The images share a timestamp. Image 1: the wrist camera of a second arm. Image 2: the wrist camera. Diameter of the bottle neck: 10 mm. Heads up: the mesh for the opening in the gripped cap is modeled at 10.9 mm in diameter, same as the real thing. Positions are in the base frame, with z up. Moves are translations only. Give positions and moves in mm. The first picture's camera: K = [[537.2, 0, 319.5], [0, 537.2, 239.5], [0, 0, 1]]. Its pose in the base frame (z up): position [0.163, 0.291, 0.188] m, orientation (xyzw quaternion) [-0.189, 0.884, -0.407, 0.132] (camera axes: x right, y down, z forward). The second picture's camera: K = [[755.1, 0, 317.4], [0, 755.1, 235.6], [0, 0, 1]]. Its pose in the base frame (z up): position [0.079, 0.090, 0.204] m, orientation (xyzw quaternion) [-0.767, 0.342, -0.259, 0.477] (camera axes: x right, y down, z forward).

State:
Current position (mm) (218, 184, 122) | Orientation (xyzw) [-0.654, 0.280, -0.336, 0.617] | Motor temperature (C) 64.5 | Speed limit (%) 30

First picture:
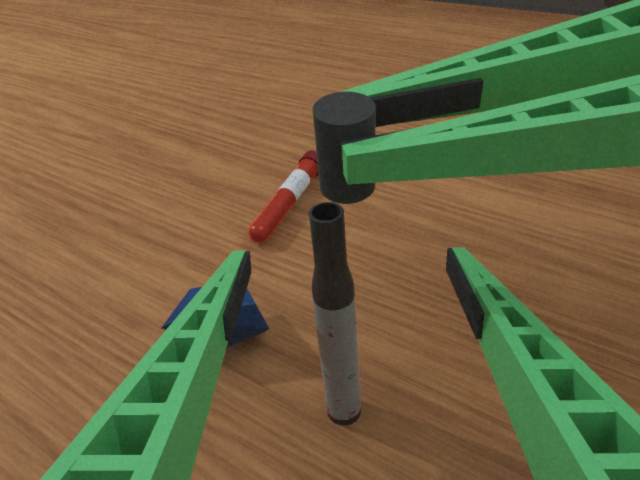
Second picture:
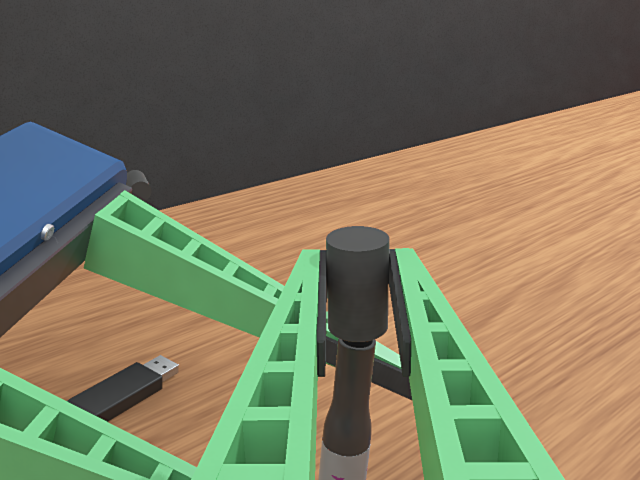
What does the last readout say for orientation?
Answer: [-0.654, 0.280, -0.336, 0.617]
